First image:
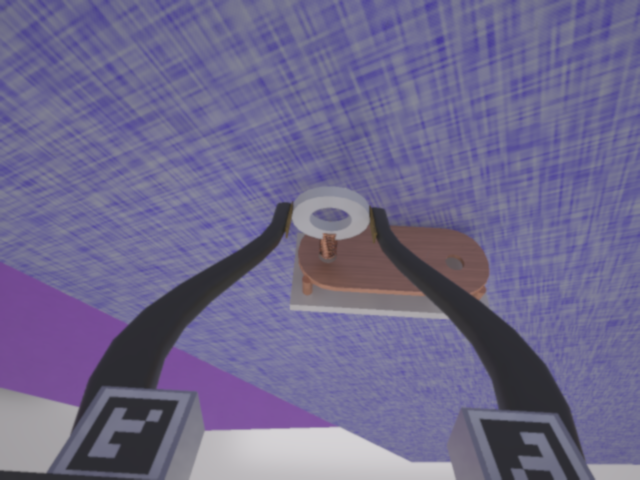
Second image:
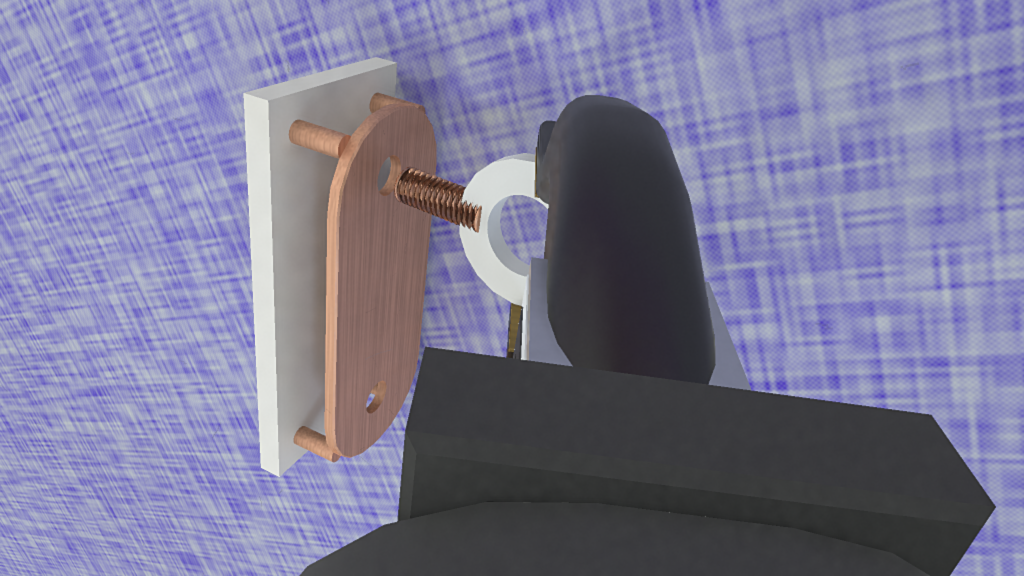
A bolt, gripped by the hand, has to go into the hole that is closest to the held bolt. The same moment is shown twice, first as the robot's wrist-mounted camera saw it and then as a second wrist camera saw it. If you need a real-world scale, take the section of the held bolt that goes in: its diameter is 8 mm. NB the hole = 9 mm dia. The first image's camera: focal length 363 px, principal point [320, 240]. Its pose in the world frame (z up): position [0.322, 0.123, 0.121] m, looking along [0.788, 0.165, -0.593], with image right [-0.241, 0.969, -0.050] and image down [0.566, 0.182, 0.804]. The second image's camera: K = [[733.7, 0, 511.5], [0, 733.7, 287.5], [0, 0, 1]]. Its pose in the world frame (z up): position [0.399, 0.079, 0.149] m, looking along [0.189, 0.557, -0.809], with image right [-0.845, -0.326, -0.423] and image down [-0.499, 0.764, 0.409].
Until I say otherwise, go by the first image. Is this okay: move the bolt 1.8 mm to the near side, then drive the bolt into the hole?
Not yet. That move goes the wrong way. Tilt the bolt's back end 6° to the far side, pivoting on its tip. Shift the bolt 1.8 mm to the far side. Then slide it straight in.
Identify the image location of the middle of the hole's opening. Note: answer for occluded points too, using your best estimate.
[327, 254]
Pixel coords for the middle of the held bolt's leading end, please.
[327, 252]
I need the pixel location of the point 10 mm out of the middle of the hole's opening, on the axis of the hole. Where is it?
[328, 242]
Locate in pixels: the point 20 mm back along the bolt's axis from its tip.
[329, 229]
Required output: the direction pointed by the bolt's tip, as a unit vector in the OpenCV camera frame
[-0.02, 0.51, 0.86]
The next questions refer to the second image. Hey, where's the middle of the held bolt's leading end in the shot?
[405, 184]
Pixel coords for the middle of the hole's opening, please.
[389, 175]
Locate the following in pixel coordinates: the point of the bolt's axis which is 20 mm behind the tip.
[484, 215]
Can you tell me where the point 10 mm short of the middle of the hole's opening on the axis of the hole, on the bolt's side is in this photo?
[429, 189]
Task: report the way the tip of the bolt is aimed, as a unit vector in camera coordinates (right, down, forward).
[-0.85, -0.36, 0.39]
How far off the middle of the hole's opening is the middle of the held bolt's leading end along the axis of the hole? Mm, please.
5.1 mm
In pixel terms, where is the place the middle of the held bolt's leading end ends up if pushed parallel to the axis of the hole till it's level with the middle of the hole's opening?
[384, 177]
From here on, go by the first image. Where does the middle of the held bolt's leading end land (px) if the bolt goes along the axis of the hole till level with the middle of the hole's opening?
[327, 258]
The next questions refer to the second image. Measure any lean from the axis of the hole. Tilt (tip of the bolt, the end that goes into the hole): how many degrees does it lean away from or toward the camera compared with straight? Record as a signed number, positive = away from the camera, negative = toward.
5°
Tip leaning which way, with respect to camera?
Away from the camera.
